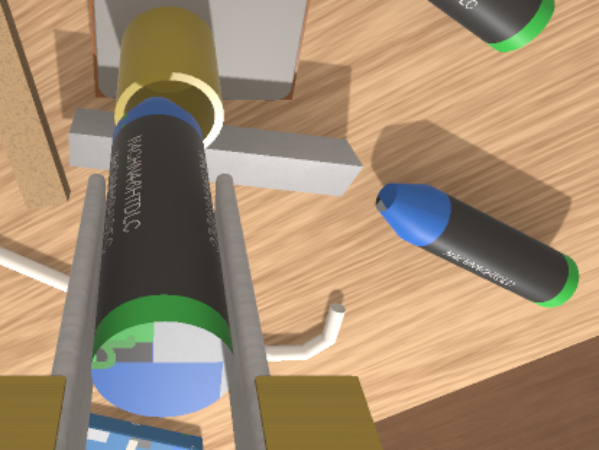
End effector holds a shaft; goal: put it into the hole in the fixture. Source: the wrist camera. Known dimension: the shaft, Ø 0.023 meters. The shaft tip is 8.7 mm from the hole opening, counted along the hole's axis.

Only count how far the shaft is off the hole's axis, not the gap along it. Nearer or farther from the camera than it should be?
nearer
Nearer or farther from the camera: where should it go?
farther
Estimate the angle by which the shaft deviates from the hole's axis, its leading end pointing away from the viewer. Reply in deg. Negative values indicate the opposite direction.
8
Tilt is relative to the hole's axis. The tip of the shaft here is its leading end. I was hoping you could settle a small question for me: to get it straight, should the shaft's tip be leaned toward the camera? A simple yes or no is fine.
Yes
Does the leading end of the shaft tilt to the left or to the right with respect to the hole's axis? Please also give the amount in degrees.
1° left
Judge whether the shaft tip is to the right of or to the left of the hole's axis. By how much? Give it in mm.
3.4 mm left
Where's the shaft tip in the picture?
[156, 115]
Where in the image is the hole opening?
[169, 118]
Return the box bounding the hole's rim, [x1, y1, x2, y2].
[123, 80, 214, 152]
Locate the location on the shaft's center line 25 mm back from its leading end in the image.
[158, 167]
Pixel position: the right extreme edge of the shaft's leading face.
[178, 115]
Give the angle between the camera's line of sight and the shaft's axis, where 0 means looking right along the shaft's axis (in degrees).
30
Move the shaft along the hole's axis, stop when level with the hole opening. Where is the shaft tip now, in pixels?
[157, 96]
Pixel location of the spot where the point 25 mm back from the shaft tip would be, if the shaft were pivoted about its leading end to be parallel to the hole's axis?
[156, 178]
